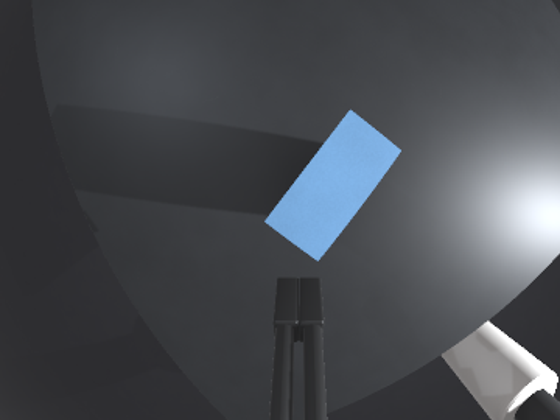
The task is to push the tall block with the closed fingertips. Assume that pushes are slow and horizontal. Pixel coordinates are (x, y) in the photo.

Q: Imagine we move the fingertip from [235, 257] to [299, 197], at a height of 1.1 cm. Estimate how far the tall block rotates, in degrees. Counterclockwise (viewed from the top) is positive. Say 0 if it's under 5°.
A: 0
